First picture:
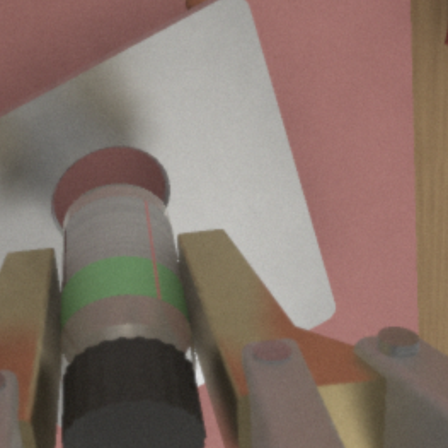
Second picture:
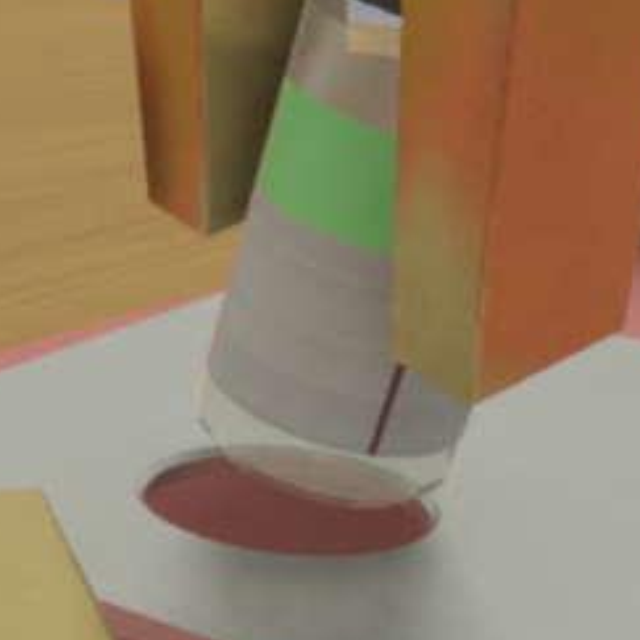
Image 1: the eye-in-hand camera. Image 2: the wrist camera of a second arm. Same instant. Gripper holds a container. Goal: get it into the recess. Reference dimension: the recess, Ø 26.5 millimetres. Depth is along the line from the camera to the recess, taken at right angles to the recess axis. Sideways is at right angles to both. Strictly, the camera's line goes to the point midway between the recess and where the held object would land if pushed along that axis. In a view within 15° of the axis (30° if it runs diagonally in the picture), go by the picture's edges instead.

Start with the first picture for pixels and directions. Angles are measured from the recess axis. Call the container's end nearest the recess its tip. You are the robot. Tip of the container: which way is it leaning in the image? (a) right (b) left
a
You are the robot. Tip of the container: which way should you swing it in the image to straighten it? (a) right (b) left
b
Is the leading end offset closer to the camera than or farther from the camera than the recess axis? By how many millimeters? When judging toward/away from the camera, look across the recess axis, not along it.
2.8 mm farther
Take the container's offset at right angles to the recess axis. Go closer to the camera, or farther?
Closer.
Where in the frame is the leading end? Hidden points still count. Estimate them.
(116, 221)
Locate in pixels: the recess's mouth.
(111, 201)
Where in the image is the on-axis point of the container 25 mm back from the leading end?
(123, 302)
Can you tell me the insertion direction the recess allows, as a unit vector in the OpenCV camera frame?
[-0.25, -0.55, 0.80]
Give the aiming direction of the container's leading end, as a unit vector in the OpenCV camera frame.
[-0.05, -0.62, 0.79]
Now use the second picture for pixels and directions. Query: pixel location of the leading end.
(315, 450)
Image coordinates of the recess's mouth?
(285, 495)
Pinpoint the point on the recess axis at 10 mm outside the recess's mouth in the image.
(295, 394)
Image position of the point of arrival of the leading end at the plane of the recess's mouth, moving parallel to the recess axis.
(311, 491)
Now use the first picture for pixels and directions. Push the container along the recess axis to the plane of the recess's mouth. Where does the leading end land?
(112, 211)
